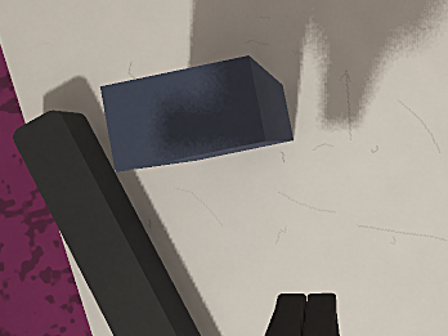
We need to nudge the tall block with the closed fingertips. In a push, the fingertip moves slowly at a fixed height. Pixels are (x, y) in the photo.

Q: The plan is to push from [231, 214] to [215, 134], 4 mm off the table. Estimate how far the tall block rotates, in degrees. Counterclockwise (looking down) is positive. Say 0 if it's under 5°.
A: -28
